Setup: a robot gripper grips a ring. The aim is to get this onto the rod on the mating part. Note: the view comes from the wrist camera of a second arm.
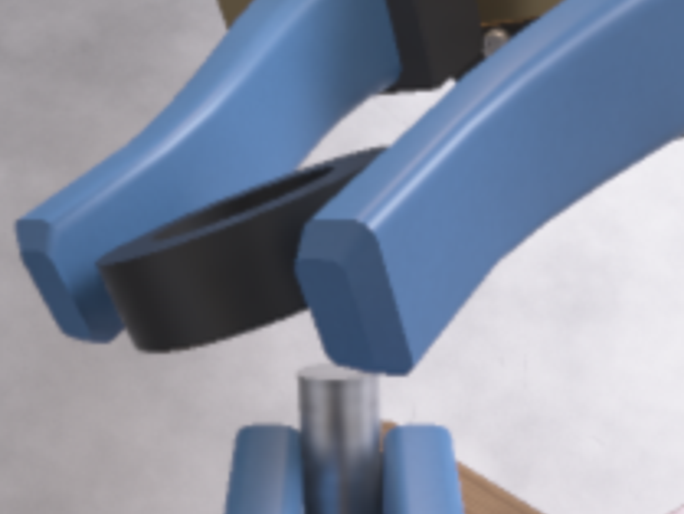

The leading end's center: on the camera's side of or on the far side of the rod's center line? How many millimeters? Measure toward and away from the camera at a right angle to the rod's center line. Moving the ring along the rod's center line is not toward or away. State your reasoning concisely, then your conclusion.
Leading end at (276, 289), rod at (338, 370)
Gap along the axis ≈ 7.1 mm
Pushed straight on, it lands at (281, 365)
Its miss has a component of 7.5 px away from the camera
Scale that way ≈ 2.19 px/mm
Offset = 7.5 / 2.19 = 3.4 mm
Answer: Far side, 3.4 mm
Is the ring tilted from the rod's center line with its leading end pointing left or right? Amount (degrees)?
Right, 18°
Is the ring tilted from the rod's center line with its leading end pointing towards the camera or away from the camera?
Away
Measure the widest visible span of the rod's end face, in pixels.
83 px
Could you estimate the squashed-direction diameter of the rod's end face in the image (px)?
17 px
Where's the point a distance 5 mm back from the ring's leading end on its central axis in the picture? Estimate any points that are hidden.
(256, 237)
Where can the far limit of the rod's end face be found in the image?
(336, 362)
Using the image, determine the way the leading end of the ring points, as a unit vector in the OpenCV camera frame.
[0.34, 0.87, 0.34]
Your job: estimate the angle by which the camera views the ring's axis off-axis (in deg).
80°
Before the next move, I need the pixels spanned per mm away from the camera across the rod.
2.3
